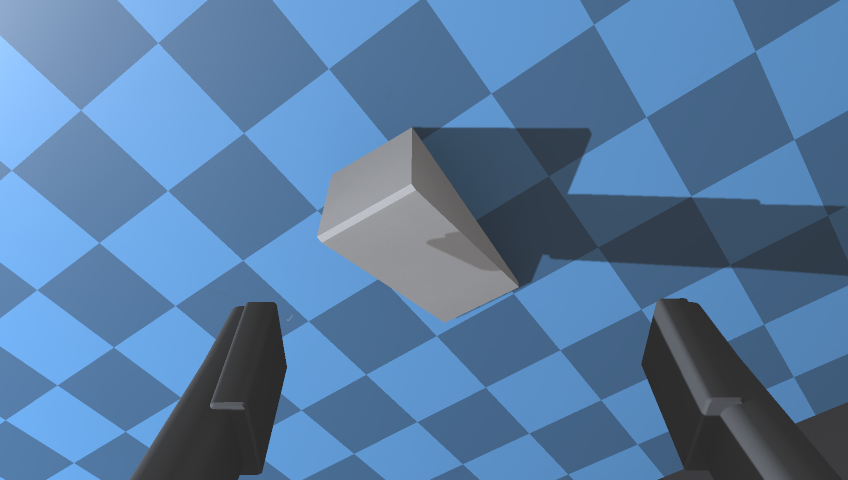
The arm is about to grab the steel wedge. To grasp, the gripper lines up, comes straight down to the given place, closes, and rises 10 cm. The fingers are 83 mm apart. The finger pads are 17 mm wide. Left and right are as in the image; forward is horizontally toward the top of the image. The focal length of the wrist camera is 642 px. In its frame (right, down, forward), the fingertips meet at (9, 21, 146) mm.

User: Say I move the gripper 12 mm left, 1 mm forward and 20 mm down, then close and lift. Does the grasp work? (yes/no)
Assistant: no

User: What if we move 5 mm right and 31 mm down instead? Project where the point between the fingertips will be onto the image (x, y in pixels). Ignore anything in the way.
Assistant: (477, 256)

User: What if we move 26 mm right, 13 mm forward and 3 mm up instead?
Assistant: (589, 297)

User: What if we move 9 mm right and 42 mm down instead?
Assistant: (488, 233)

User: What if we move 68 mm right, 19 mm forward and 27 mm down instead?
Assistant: (735, 200)
